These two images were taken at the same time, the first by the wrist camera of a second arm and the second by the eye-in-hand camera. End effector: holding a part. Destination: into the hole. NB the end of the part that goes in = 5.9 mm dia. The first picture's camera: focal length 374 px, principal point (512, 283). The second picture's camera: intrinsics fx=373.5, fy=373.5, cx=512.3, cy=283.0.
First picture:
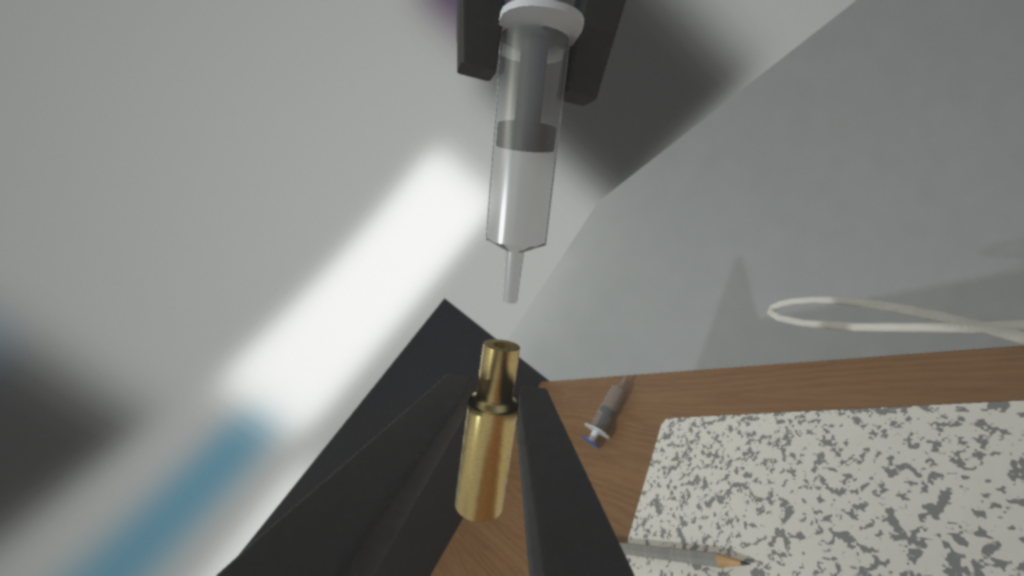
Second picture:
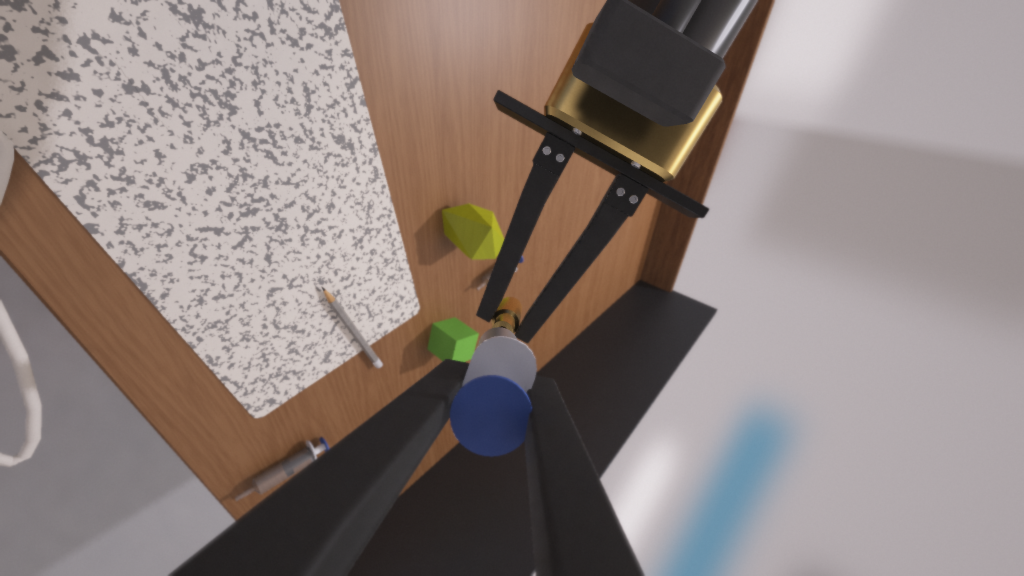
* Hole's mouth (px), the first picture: (501, 345)
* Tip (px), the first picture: (509, 301)
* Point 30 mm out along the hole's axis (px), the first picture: (514, 255)
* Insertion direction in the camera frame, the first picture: [-0.14, 0.98, 0.14]
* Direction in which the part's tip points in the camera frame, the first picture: [-0.10, 0.97, 0.23]
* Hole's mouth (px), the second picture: (502, 331)
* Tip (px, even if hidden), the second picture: (499, 337)
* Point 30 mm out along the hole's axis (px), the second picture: (496, 349)
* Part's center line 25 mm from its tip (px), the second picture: (498, 350)
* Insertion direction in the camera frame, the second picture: [0.07, -0.15, 0.99]
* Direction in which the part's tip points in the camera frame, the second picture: [-0.01, -0.10, 1.00]
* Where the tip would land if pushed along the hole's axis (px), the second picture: (502, 329)
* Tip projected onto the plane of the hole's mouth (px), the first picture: (503, 346)

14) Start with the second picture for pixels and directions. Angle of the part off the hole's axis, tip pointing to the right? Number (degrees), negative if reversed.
-3

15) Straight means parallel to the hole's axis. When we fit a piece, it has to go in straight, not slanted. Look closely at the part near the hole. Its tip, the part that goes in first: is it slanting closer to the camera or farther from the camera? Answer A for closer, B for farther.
B

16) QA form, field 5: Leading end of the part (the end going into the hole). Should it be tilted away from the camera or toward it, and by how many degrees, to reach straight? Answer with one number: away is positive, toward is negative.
-5°

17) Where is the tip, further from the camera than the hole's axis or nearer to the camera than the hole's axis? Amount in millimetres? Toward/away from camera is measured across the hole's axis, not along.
1.4 mm nearer

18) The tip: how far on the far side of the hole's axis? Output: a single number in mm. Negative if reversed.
-1.4
